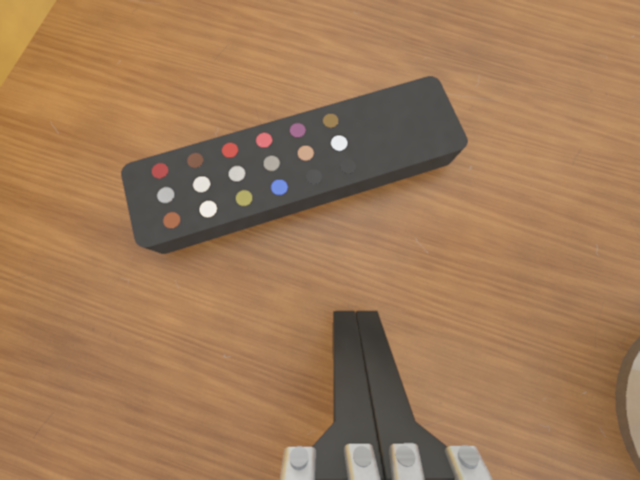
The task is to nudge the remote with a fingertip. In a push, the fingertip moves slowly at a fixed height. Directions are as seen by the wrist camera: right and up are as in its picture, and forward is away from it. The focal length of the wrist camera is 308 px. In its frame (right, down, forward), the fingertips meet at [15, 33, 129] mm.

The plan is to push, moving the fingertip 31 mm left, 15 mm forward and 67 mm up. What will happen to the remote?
It slides, and turns clockwise by about 15° (seen from above).

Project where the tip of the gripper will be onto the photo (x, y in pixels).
[284, 167]

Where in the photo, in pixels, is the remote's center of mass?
[298, 164]

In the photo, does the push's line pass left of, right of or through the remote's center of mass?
Left of it

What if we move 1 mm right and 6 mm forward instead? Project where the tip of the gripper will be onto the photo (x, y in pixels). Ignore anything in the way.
[354, 316]

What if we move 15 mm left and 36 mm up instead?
[318, 232]
